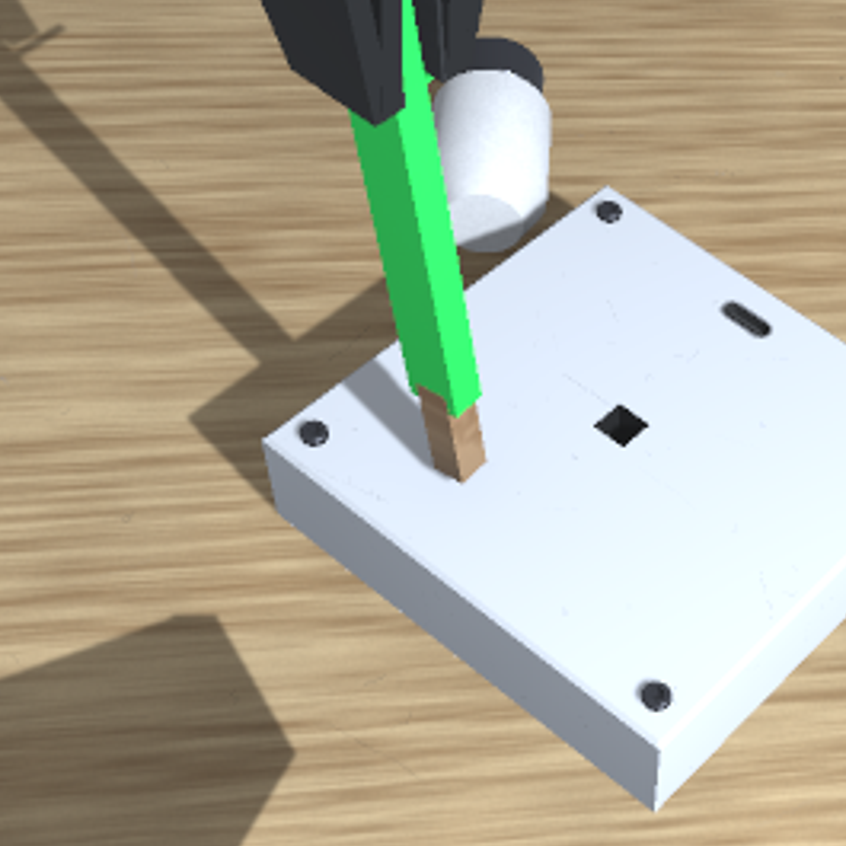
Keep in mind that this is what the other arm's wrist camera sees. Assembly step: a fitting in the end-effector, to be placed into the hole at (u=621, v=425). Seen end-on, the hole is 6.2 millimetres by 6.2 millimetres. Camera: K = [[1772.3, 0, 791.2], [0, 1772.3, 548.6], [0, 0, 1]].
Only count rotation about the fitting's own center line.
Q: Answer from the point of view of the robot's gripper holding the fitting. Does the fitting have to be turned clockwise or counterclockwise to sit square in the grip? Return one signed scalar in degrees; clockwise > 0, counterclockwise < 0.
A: +3.8

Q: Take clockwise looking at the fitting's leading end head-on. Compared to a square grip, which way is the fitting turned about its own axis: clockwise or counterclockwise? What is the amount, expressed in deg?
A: 3.8° clockwise
